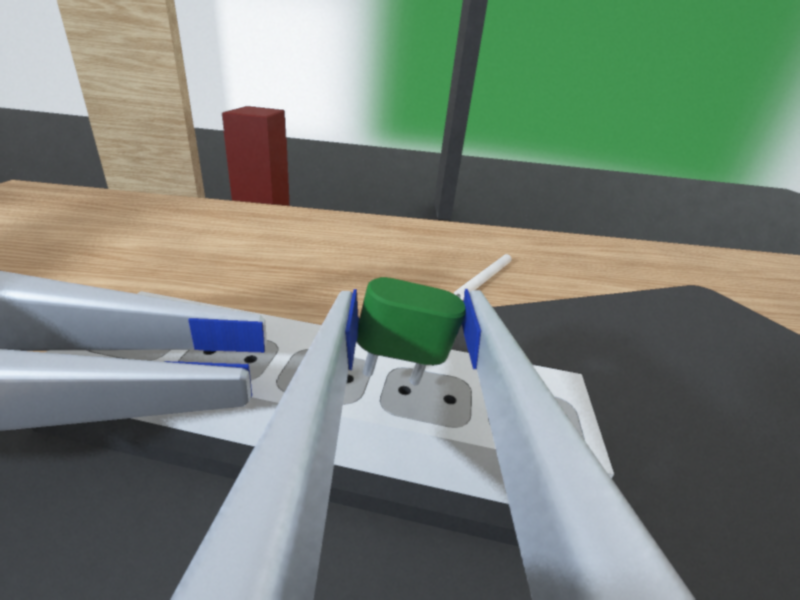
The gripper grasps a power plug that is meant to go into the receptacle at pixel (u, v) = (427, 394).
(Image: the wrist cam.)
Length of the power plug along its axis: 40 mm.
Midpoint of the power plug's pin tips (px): (391, 377)
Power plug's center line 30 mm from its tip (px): (411, 317)
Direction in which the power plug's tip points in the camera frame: [-0.25, 0.82, 0.52]
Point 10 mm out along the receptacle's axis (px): (430, 376)
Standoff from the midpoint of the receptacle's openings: 0.9 cm
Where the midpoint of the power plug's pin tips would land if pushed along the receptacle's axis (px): (389, 394)

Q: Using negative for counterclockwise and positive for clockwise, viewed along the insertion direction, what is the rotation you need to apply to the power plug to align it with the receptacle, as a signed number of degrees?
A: +10.6°

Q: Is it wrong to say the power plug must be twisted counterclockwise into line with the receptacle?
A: Yes

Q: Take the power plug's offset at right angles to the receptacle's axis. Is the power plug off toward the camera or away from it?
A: toward

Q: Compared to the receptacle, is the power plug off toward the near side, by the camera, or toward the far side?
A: Toward the near side, 3 mm.

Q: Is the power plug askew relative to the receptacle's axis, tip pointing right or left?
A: Left

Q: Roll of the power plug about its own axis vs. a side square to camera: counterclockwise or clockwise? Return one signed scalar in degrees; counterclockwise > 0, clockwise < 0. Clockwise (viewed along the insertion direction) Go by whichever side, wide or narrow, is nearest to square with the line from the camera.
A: 11.6

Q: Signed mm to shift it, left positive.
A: -15 mm

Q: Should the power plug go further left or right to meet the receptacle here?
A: right
